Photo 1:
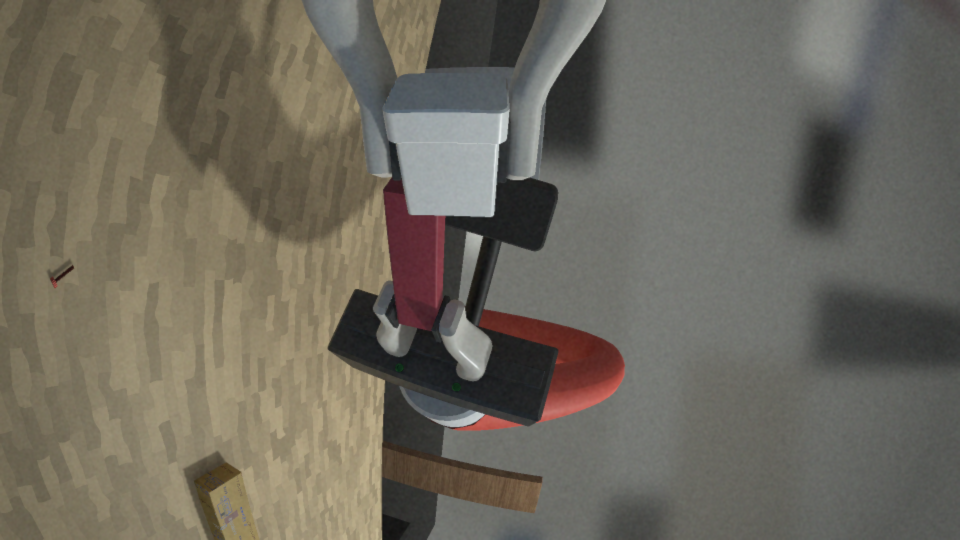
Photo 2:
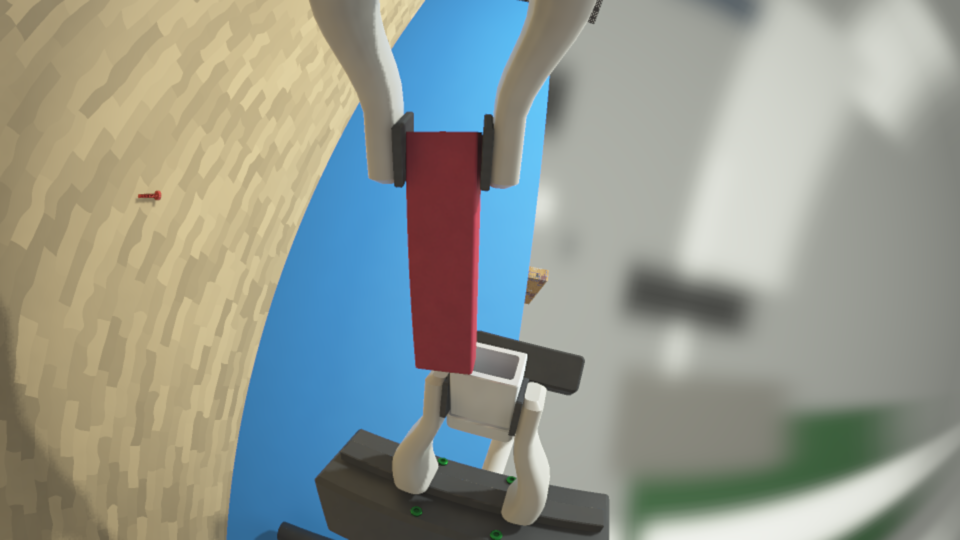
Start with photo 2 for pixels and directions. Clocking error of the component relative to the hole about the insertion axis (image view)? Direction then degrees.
CCW 9 deg

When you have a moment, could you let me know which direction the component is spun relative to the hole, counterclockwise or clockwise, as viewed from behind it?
Counterclockwise

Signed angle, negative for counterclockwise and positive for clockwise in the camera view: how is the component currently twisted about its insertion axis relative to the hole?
-9°

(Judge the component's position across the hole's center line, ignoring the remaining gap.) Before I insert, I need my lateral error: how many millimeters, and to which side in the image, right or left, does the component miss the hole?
13.5 mm, left

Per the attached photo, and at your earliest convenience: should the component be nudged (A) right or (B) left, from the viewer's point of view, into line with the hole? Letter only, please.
A

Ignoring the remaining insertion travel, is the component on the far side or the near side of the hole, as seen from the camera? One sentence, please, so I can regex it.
It is on the near side.

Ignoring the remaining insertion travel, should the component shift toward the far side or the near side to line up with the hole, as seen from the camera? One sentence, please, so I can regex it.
It should shift toward the far side.

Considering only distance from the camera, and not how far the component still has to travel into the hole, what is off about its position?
It is too close to the camera

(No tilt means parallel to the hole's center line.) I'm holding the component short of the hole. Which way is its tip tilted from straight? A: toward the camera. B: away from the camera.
A

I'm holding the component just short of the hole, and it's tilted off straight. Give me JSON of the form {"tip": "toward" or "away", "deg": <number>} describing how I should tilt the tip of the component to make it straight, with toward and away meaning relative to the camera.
{"tip": "away", "deg": 11}

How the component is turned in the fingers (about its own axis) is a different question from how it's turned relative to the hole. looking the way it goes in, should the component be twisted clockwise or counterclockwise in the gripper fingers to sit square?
counterclockwise
